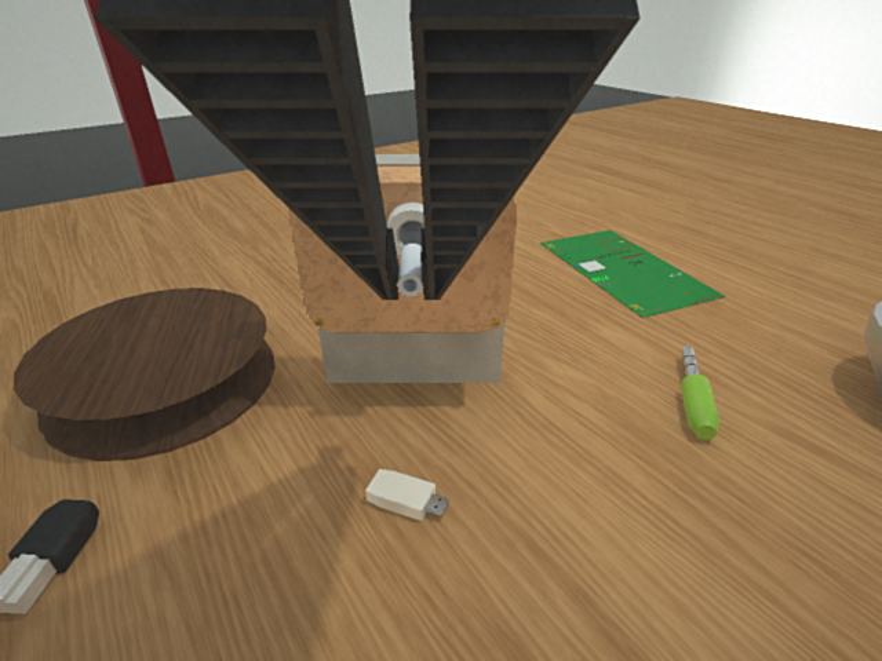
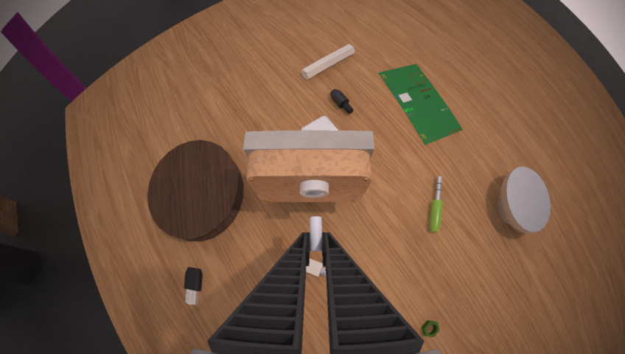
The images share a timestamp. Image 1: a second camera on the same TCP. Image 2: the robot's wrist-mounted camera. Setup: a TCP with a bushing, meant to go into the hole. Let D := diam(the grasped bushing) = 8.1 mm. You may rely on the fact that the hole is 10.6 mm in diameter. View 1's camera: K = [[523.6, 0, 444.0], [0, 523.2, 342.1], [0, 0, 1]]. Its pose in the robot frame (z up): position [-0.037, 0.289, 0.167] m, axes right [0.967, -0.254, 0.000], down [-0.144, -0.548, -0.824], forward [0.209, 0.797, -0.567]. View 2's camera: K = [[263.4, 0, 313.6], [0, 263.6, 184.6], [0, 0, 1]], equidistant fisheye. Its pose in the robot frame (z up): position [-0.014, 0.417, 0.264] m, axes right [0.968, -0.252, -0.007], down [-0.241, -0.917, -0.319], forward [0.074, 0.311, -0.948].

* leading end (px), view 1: x=412, y=254
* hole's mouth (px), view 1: x=412, y=235
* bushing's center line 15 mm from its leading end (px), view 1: x=411, y=274
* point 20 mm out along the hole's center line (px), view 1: x=409, y=258
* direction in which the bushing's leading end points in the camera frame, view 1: [-0.01, -0.57, 0.82]
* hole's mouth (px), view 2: x=314, y=193
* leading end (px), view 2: x=315, y=217
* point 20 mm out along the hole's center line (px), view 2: x=314, y=222
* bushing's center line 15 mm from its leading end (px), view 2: x=315, y=239
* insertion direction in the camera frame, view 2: [0.00, -0.95, 0.32]
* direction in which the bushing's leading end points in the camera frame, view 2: [-0.01, -0.95, 0.32]
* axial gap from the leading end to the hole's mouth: 16.6 mm
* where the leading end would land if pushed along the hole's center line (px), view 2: x=315, y=193
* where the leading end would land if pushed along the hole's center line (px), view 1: x=415, y=235
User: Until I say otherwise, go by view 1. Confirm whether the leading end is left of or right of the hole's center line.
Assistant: right
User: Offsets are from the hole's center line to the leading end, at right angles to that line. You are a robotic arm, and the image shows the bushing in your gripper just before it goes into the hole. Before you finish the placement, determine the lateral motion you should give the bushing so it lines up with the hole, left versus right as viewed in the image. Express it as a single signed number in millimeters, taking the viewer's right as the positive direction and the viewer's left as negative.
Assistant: -1.0 mm
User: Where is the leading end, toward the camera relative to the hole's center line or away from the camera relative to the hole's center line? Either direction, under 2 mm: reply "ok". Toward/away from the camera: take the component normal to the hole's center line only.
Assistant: ok
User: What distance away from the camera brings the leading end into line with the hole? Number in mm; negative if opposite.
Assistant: 0.2
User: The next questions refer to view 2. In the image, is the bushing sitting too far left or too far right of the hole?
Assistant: Right
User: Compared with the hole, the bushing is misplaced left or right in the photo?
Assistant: Right
